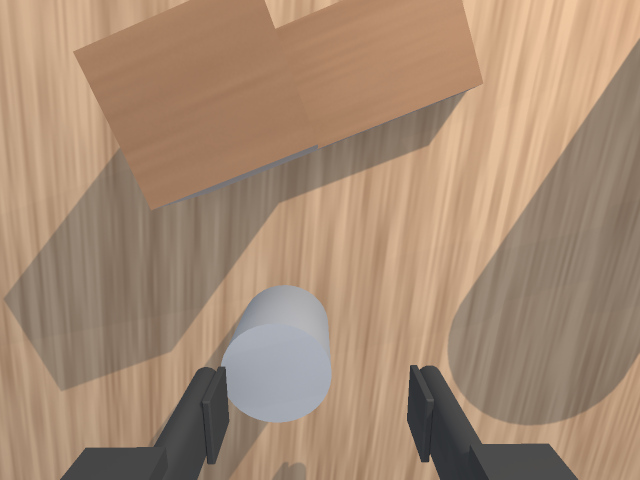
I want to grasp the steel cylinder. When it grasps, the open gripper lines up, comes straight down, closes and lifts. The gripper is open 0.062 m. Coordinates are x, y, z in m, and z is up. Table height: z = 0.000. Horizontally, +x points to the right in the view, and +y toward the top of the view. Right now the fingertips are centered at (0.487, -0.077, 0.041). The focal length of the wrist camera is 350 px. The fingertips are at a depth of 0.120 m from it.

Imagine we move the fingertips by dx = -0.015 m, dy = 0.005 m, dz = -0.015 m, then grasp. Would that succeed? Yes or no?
Yes

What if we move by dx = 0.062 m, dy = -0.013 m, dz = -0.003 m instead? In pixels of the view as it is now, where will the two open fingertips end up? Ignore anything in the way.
(402, 418) and (572, 417)

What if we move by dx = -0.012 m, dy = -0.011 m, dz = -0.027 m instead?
(217, 377) and (363, 376)
